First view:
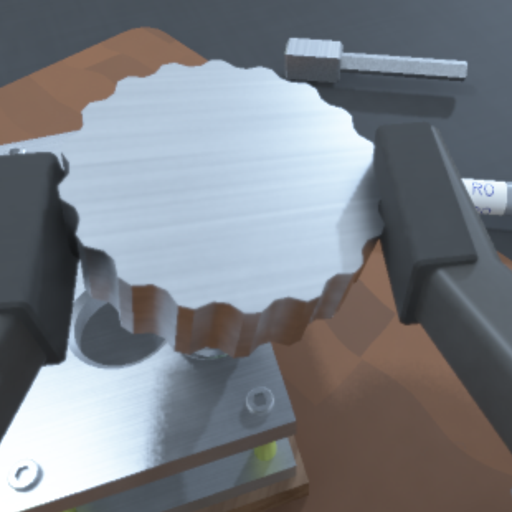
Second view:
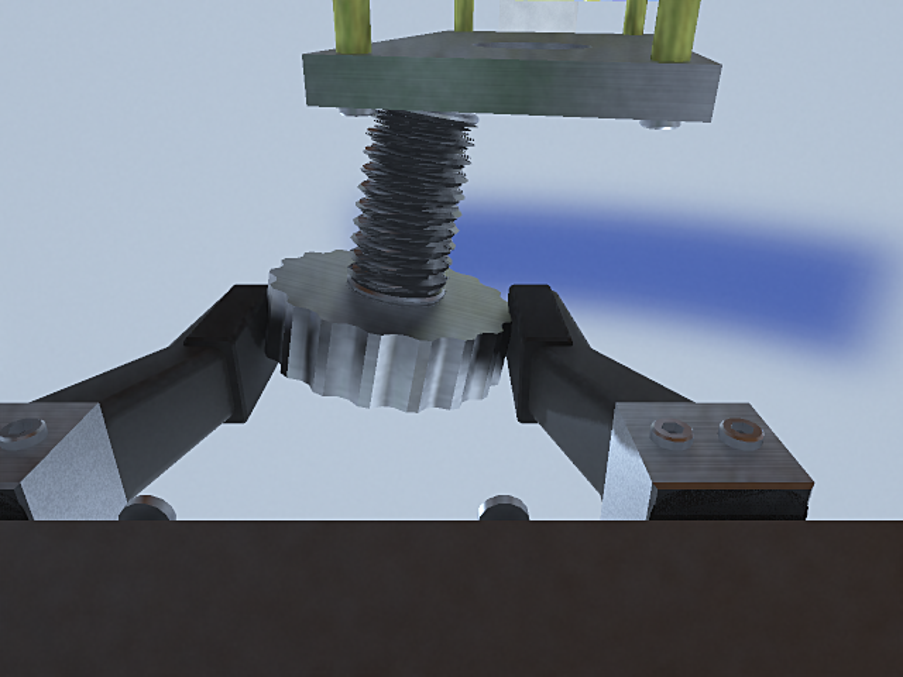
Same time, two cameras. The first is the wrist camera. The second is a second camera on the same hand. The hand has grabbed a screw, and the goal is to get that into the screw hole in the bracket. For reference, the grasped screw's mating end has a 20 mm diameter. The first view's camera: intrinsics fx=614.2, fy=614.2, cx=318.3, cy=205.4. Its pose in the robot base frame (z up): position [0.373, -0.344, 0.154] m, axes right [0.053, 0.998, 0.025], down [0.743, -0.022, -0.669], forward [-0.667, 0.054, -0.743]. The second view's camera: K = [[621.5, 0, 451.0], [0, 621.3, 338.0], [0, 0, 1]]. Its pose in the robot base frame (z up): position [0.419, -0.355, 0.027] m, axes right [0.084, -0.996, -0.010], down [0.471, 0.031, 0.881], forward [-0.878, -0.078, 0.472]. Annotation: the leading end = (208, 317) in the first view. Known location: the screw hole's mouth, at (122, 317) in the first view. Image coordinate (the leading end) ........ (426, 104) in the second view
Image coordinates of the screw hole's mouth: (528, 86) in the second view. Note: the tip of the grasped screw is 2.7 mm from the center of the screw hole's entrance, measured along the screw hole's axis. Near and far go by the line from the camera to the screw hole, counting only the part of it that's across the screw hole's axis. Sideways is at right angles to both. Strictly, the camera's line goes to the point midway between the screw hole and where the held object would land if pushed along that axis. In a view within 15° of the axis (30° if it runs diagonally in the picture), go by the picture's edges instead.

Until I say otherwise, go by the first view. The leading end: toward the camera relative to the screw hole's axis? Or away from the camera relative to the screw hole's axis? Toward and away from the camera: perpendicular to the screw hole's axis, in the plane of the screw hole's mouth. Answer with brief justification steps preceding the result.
The first view: leading end at (208, 317), screw hole at (122, 317)
The second view: leading end at (426, 104), screw hole at (528, 86)
Let g be the gap along the axis, d the offset away from the first view's camera, and s the offset to the right in the first view
s ≈ 16.5 mm
In the first view it looks -6.8 mm out along the axis: 0.57 g + 0.82 d - 0.08 s = -6.8
In the second view it looks 3.3 mm out along the axis: 0.99 g - 0.1 d - 0.02 s = 3.3
Solving: g = 2.8 mm, d = -8.6 mm
=> Toward
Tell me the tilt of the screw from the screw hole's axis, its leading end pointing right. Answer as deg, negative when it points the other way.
-9
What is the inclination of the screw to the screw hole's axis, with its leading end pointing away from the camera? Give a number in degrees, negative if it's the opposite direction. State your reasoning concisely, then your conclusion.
Leading end at (208, 317)
30 mm back along its center line: (221, 236)
If it were straight, that would be at (189, 224)
The difference has a component of 18.2 px toward the camera
At about 4.48 px/mm, that's 18.2 / 4.48 = 4.1 mm
Its back end leans asin(4.1 / 30) = 8° that way, so its leading end points away from the camera
=> 8
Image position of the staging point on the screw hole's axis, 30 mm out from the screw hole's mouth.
(86, 227)
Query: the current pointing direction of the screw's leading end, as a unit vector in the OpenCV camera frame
[-0.21, 0.60, 0.77]
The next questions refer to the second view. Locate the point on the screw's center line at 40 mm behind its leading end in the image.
(391, 315)
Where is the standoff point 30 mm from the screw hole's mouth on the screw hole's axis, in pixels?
(518, 246)
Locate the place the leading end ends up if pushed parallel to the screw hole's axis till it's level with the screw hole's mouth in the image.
(426, 88)
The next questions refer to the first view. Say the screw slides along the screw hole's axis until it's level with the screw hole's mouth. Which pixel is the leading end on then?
(209, 324)
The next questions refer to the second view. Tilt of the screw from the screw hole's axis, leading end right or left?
Right
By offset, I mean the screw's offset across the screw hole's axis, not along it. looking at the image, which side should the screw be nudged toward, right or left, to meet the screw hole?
right
